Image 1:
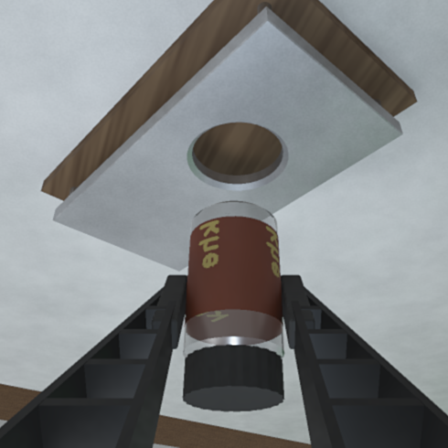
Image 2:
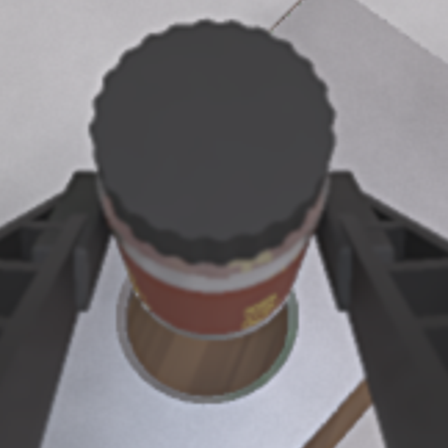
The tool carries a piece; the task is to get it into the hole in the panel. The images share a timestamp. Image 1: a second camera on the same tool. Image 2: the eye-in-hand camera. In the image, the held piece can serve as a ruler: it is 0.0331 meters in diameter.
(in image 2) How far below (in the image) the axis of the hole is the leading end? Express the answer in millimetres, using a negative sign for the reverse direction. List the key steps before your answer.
Leading end at [212, 262], hole at [207, 316]
Gap along the axis ≈ 27.1 mm
Pushed straight in, it lands at [215, 289]
Its miss has a component of 26.2 px up in the image
Scale that way ≈ 4.18 px/mm
Offset = 26.2 / 4.18 = 6.3 mm
=> -6.3
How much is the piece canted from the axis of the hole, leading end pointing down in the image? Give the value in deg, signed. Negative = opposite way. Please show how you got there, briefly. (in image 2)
Leading end at [212, 262]
50 mm back along its center line: [212, 167]
If it were straight, that would be at [206, 177]
The difference has a component of 10.0 px up in the image
At about 6.52 px/mm, that's 10.0 / 6.52 = 1.5 mm
Its tail end leans asin(1.5 / 50) = 2° that way, so its leading end points down in the image
=> +2
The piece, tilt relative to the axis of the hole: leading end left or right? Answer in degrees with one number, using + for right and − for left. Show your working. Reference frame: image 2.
Leading end at [212, 262]
50 mm back along its center line: [212, 167]
If it were straight, that would be at [206, 177]
The difference has a component of 6.2 px right
At about 7.07 px/mm, that's 6.2 / 7.07 = 0.9 mm
Its tail end leans asin(0.9 / 50) = 1° that way, so its leading end points left
=> -1
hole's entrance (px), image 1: [237, 159]
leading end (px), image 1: [234, 222]
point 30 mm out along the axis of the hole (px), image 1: [239, 219]
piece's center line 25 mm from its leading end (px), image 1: [234, 281]
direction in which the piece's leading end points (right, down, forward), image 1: [0.00, -0.81, 0.58]
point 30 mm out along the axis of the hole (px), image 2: [203, 289]
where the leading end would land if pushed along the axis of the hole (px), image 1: [233, 169]
